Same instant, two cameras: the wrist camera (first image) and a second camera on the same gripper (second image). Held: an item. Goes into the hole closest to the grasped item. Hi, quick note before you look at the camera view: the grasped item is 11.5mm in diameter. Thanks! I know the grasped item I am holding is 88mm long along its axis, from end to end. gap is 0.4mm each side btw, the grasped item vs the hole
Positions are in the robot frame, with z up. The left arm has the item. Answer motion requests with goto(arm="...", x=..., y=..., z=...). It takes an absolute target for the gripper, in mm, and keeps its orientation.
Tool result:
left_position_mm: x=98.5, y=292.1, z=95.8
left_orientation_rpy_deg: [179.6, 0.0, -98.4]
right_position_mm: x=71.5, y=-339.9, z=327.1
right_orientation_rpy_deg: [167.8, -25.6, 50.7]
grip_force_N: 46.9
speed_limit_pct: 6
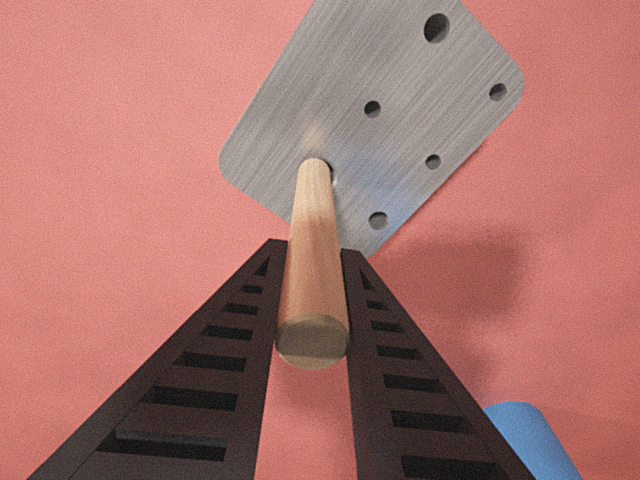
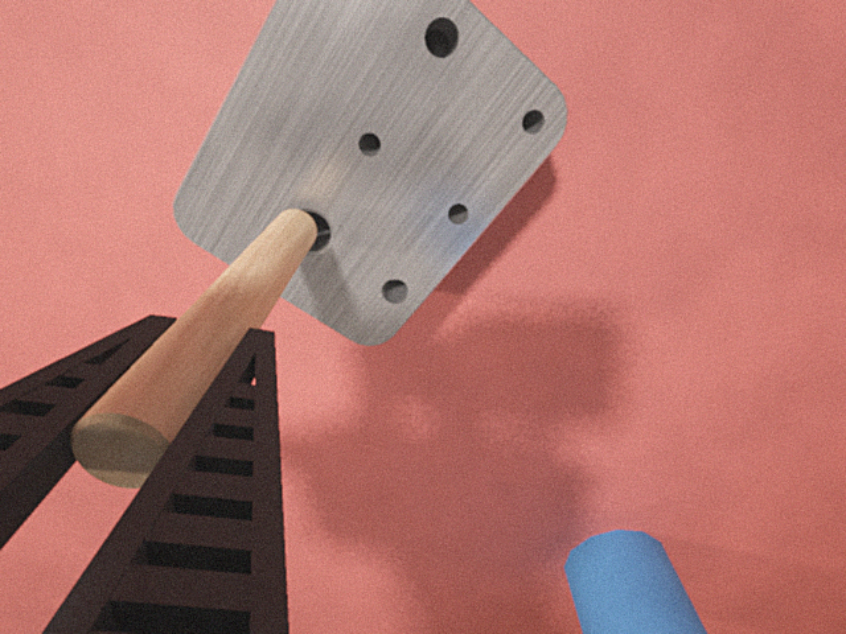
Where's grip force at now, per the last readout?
46.9 N

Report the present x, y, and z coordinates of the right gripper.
x=71.5, y=-339.9, z=327.1

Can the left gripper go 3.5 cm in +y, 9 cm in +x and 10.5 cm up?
goto(arm="left", x=188.5, y=327.1, z=200.8)
